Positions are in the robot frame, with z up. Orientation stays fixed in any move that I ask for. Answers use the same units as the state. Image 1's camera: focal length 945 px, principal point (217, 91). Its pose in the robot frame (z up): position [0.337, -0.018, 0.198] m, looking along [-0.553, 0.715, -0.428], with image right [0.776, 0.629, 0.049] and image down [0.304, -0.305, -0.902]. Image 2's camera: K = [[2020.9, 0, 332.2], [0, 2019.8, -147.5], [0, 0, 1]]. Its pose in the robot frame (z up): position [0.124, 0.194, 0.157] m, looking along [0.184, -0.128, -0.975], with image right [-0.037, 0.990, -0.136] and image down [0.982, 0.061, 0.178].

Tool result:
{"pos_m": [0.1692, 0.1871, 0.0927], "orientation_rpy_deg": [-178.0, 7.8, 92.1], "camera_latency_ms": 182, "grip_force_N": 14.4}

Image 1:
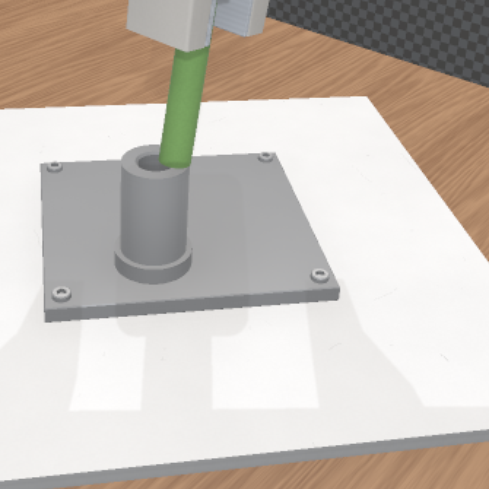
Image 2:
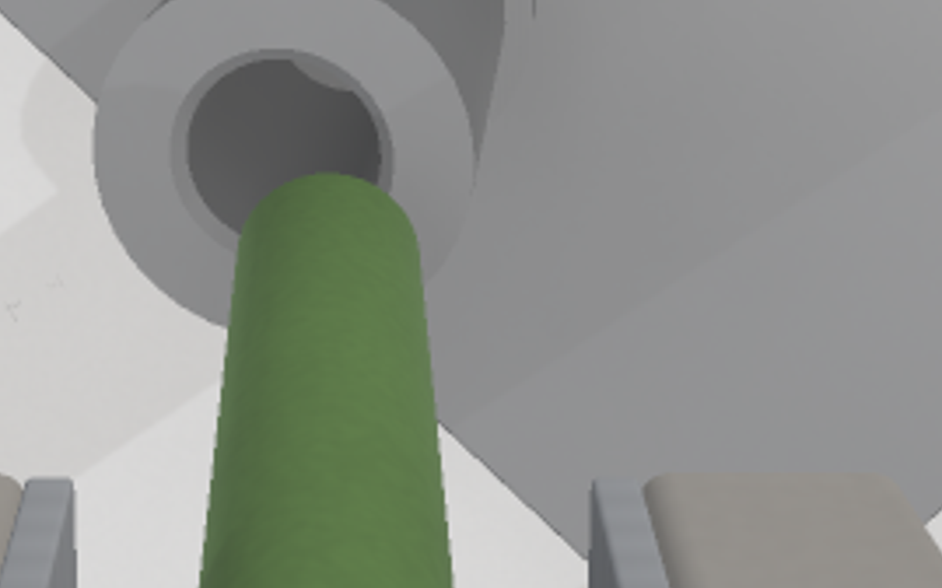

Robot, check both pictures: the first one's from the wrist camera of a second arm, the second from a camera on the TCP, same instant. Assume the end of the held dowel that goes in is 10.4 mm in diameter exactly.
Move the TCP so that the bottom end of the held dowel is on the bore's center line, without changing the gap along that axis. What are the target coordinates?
[0.1638, 0.1841, 0.0927]
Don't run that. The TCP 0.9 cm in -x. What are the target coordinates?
[0.1602, 0.1871, 0.0927]
